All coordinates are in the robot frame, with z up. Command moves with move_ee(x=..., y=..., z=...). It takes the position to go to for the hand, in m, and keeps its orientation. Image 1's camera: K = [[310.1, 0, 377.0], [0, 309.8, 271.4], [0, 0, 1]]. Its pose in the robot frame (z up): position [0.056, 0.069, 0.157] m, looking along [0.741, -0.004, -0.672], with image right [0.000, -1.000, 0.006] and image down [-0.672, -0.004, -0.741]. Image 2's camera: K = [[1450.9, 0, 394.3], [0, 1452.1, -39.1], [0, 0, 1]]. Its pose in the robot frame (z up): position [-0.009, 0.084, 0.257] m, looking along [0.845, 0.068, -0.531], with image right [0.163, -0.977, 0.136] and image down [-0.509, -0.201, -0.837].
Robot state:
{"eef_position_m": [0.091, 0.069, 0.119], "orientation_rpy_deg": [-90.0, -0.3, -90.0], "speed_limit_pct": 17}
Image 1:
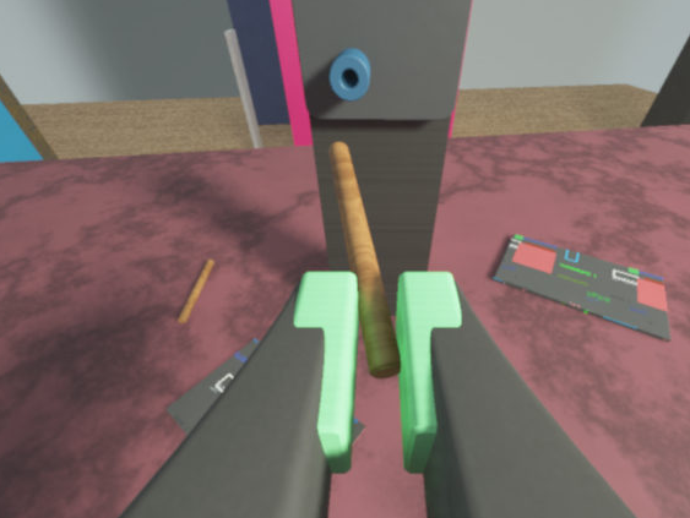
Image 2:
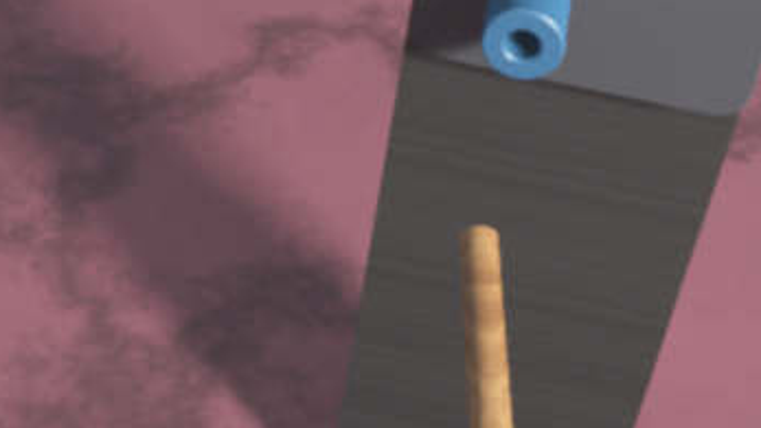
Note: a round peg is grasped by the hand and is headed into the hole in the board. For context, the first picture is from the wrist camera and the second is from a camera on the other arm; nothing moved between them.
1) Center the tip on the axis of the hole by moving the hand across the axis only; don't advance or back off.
move_ee(x=0.091, y=0.068, z=0.129)
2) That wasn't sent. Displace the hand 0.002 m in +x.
move_ee(x=0.093, y=0.069, z=0.119)
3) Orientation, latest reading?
[-90.0, -0.3, -90.0]
